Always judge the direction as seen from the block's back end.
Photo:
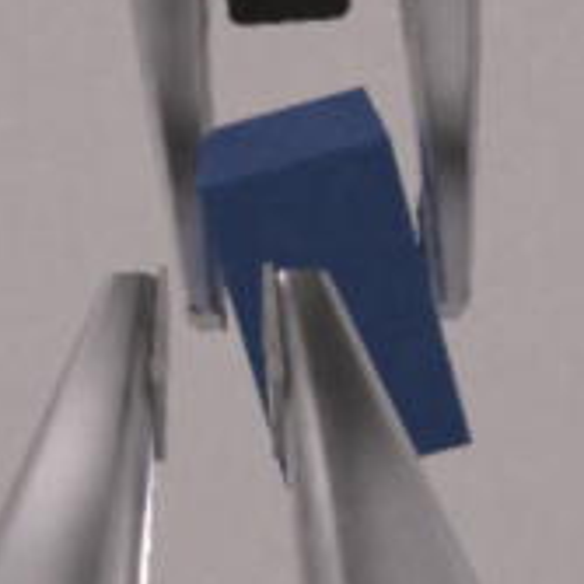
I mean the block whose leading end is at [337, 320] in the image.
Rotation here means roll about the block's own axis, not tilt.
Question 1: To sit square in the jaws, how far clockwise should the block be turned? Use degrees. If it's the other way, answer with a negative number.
-13
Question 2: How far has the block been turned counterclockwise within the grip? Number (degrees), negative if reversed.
-13
